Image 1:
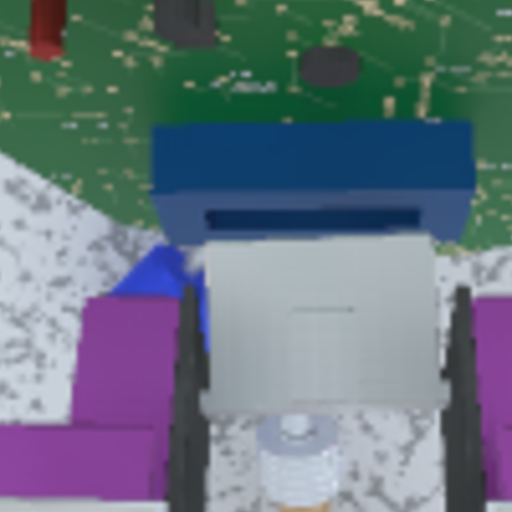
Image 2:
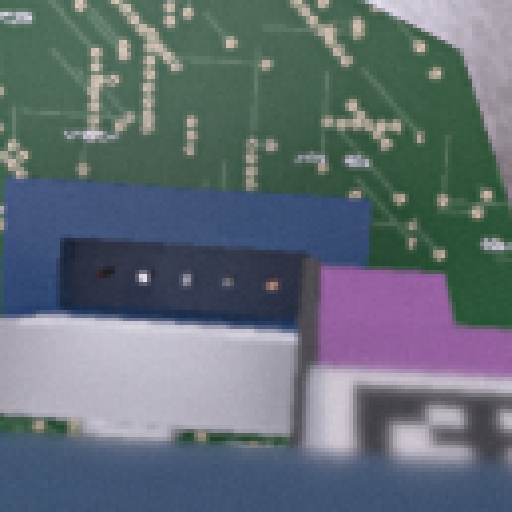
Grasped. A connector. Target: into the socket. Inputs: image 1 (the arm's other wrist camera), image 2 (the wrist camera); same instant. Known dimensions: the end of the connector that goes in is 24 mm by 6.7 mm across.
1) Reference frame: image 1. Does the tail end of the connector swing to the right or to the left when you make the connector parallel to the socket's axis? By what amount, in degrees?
2 deg left

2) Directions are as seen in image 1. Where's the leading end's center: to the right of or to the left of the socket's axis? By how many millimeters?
0.6 mm right

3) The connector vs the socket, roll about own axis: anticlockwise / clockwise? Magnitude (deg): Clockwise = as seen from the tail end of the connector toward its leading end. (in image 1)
0 deg

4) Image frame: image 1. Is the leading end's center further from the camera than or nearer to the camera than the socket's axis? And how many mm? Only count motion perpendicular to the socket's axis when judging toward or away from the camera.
6.9 mm nearer

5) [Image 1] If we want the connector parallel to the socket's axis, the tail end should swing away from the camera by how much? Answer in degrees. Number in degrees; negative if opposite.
-4

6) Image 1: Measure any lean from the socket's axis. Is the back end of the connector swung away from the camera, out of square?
Yes
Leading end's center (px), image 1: [319, 244]
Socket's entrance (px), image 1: [313, 219]
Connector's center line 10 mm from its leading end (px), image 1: [323, 336]
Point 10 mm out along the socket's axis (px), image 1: [314, 304]
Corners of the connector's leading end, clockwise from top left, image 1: [204, 241], [433, 232], [427, 247], [209, 256]
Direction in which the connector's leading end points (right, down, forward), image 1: [-0.04, -0.96, 0.27]
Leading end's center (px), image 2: [167, 359]
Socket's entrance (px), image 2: [184, 281]
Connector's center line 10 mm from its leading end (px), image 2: [147, 368]
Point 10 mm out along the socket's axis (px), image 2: [170, 291]
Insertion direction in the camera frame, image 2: [0.00, -0.13, 0.99]
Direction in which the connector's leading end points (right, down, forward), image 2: [0.03, -0.05, 1.00]
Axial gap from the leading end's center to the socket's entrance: 5.4 mm
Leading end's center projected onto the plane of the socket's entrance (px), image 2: [174, 351]
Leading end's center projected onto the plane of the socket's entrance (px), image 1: [318, 197]

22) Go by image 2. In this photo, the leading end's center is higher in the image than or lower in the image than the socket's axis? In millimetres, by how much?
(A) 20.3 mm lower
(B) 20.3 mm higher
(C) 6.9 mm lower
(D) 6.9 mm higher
C

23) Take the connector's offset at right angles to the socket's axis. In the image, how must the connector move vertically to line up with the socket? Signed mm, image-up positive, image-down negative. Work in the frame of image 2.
+6.9 mm
